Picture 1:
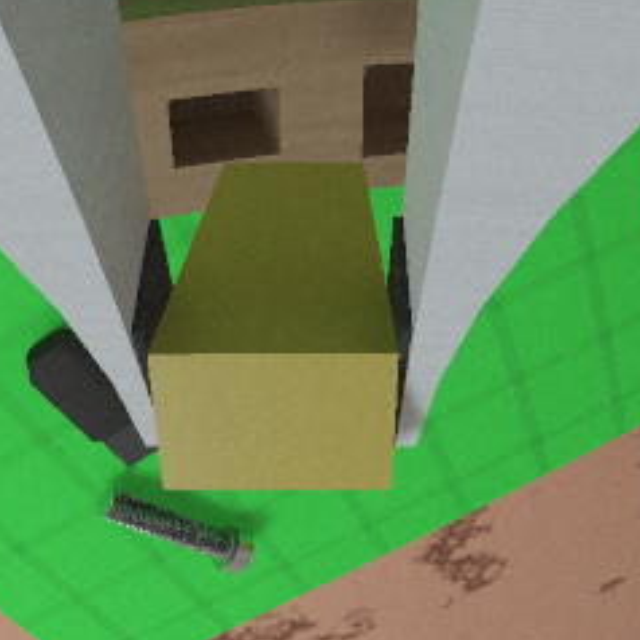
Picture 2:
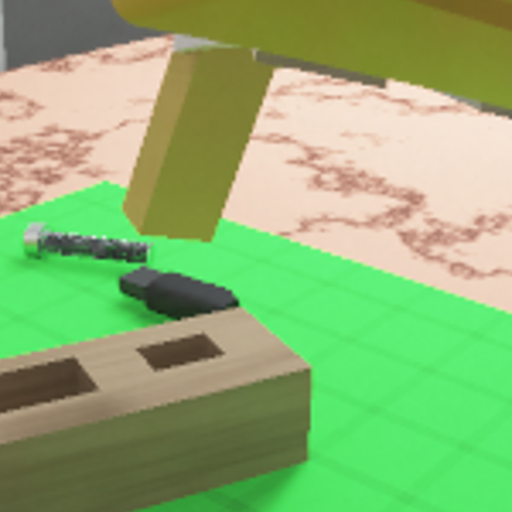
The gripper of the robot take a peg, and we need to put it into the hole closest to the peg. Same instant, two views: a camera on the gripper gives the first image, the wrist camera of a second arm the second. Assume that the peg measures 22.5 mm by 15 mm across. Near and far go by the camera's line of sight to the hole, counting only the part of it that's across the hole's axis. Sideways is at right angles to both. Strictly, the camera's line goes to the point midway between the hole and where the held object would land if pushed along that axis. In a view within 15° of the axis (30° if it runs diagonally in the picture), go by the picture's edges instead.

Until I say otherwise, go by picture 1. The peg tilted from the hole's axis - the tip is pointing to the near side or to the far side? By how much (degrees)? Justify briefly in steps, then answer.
Tip at (294, 205)
50 mm back along its center line: (282, 334)
If it were straight, that would be at (396, 386)
The difference has a component of 84.6 px to the near side
At about 6.51 px/mm, that's 84.6 / 6.51 = 13.0 mm
Its rear end leans asin(13.0 / 50) = 15° that way, so its tip points to the far side
Answer: 15° to the far side
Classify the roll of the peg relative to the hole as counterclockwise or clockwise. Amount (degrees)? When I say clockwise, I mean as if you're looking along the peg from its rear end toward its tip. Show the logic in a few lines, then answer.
Across its tip, its midline runs from (226, 206) to (362, 205)
Matched to the hole, that would run from (226, 207) to (362, 203)
So it's rolled about 2° clockwise
Answer: 2° clockwise
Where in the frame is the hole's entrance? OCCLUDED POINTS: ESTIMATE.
(225, 127)
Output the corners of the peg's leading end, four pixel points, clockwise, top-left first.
(224, 162), (363, 161), (361, 247), (228, 247)
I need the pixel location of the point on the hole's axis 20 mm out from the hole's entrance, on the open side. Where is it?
(244, 164)
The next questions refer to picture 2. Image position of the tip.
(166, 225)
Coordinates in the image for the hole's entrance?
(180, 351)
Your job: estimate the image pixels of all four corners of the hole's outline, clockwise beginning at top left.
(134, 348), (204, 333), (226, 354), (155, 371)
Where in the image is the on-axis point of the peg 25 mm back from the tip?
(194, 144)
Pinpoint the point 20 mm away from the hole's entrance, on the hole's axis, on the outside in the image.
(179, 290)
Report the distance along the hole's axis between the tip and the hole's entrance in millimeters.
41.1 mm
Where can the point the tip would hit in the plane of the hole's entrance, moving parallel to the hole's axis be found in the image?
(168, 355)
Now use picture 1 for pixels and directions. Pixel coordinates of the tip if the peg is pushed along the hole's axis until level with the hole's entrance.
(245, 121)
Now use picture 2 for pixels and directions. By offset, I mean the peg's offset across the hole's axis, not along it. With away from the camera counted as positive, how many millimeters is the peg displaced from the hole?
-2.4 mm
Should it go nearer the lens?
No
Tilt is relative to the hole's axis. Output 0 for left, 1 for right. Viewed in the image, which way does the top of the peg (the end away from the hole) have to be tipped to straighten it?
0
